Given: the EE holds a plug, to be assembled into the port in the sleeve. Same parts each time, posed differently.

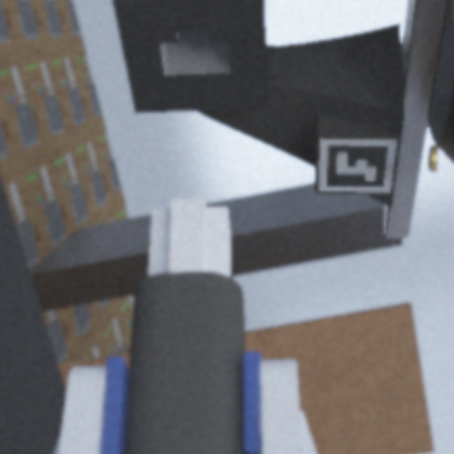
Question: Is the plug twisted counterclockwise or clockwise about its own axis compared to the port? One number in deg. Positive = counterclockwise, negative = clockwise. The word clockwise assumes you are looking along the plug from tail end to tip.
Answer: 0
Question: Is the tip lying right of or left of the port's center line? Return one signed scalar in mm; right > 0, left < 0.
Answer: 0.0
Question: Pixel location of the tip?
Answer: (191, 220)
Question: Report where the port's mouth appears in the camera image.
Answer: (195, 58)

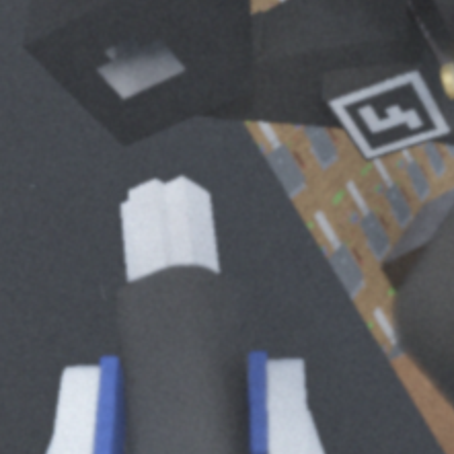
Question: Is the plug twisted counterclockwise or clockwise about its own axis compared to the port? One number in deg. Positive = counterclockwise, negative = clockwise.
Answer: 3
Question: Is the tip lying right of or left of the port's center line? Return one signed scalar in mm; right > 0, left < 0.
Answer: 4.8
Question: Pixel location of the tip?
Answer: (165, 197)
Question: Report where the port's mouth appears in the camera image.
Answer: (141, 69)

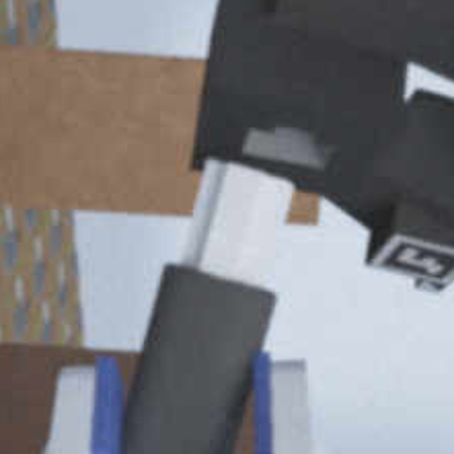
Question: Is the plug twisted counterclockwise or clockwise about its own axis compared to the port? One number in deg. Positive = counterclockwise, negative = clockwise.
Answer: 13
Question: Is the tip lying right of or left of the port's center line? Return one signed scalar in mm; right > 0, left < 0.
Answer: -4.5
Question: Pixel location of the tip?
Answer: (252, 173)
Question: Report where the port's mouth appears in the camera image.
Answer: (287, 149)

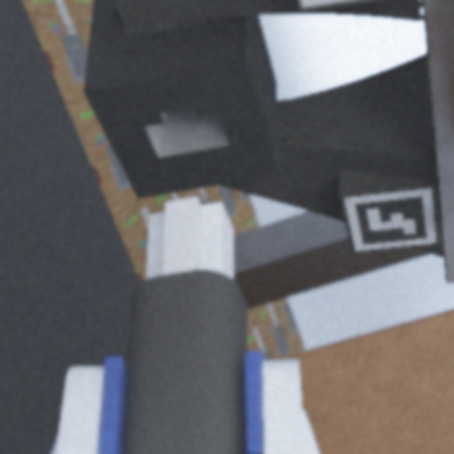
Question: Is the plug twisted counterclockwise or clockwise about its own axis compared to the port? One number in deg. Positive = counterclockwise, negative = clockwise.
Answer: 1
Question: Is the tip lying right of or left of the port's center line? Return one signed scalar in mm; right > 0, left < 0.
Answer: 1.1
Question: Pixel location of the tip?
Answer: (191, 220)
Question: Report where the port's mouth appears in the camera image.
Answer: (187, 136)

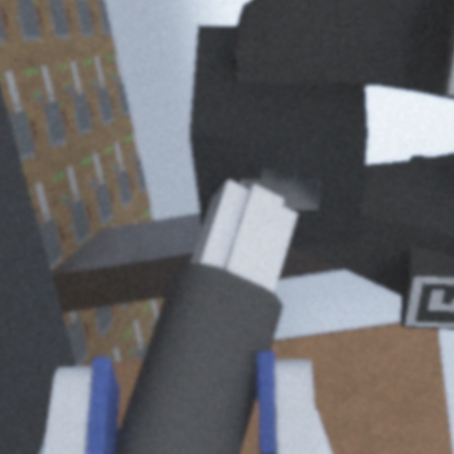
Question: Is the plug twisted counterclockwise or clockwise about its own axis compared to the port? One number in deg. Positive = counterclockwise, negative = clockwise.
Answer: -28
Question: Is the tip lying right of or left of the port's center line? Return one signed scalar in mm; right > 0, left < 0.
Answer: -3.8
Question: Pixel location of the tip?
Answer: (254, 204)
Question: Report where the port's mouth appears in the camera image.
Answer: (280, 194)

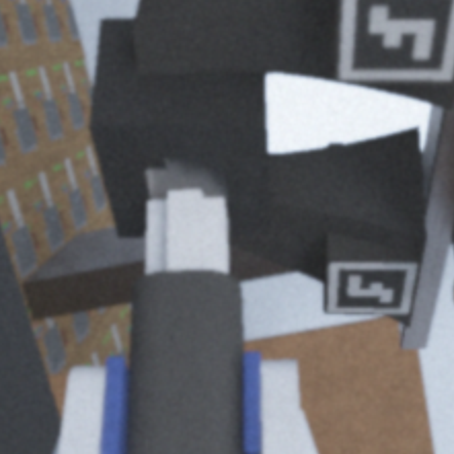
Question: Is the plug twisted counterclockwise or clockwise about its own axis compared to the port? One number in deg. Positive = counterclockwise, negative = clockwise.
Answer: 0
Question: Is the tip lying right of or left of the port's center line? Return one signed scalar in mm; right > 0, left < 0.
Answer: 0.3
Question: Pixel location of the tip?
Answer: (188, 210)
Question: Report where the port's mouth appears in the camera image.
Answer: (187, 184)

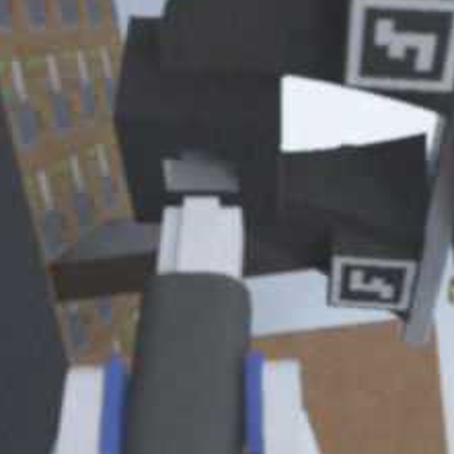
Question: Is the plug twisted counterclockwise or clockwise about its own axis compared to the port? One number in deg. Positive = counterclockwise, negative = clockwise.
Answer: 1
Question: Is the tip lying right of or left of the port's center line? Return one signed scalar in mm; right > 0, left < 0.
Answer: 1.2
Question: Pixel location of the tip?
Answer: (205, 220)
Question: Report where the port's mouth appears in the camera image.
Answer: (201, 175)
